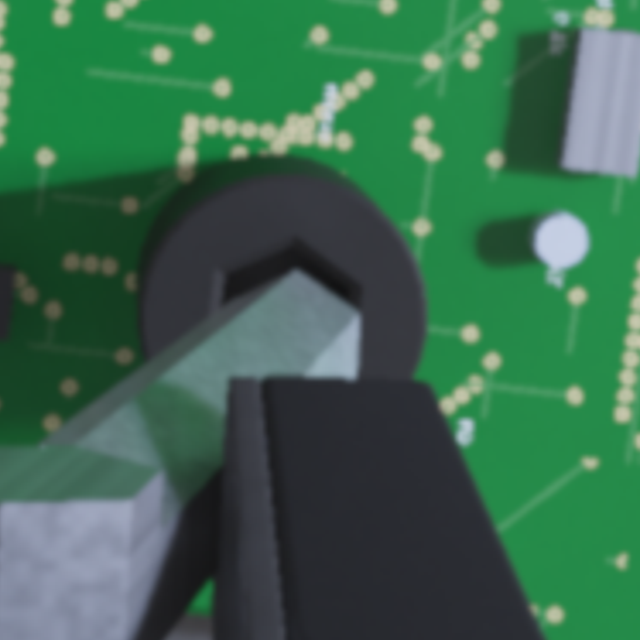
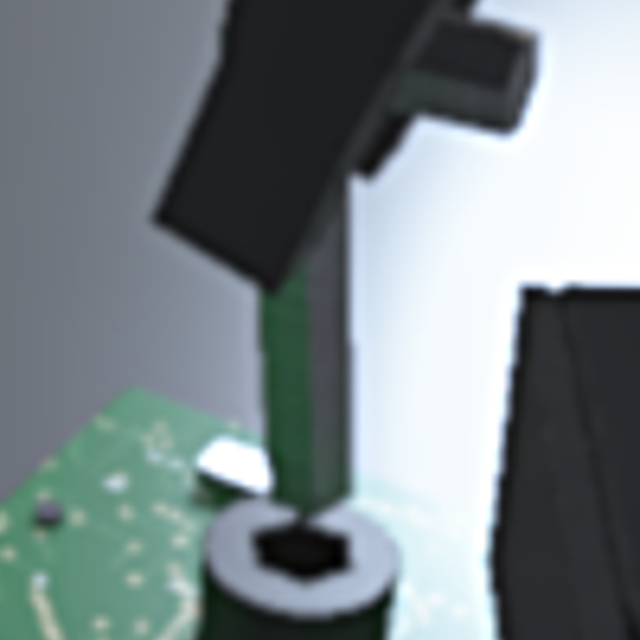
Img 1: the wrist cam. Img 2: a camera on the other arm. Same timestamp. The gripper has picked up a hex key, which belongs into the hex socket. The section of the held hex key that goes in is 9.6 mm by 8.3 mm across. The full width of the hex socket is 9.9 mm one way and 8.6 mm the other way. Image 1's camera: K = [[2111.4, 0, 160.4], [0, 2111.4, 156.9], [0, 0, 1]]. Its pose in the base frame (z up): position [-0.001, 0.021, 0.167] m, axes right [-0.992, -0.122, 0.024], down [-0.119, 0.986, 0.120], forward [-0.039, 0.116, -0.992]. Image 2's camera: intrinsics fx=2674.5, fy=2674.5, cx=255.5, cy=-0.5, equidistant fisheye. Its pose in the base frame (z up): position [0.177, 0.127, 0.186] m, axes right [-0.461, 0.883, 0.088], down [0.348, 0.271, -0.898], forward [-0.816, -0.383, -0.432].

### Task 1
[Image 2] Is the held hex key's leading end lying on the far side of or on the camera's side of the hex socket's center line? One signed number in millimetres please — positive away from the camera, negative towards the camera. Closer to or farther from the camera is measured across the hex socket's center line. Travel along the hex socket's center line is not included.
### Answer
0.0
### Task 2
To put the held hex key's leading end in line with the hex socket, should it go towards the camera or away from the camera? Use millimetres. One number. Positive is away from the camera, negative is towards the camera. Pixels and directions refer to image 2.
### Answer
0.0
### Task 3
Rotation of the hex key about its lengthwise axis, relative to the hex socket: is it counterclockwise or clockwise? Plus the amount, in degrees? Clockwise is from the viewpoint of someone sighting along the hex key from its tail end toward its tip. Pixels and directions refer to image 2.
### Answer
counterclockwise, 4°
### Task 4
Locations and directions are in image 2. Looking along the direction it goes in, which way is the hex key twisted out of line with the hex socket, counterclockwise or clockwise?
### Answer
It's twisted 4° counterclockwise out of line.
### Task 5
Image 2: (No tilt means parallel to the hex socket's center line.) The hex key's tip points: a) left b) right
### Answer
b
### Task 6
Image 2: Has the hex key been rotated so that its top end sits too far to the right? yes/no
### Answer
no
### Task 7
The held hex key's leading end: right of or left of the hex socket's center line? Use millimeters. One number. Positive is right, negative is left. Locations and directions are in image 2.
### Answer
0.0
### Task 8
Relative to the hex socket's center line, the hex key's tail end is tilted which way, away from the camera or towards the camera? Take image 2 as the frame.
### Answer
towards
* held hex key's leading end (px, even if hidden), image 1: (293,343)
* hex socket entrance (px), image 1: (283,319)
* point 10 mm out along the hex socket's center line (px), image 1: (296,351)
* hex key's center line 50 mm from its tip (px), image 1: (82,550)
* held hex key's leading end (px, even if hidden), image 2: (309,486)
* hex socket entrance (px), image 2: (302,550)
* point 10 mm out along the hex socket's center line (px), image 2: (312,468)
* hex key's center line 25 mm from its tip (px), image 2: (303,303)
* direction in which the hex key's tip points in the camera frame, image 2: [0.04, 0.78, 0.63]
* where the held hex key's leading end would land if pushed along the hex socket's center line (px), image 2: (301,550)
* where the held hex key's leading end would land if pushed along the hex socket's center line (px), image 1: (283,319)
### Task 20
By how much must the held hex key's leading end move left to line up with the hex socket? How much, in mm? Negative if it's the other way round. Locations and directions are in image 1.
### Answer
0.0
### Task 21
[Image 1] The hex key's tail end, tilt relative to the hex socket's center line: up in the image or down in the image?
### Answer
up
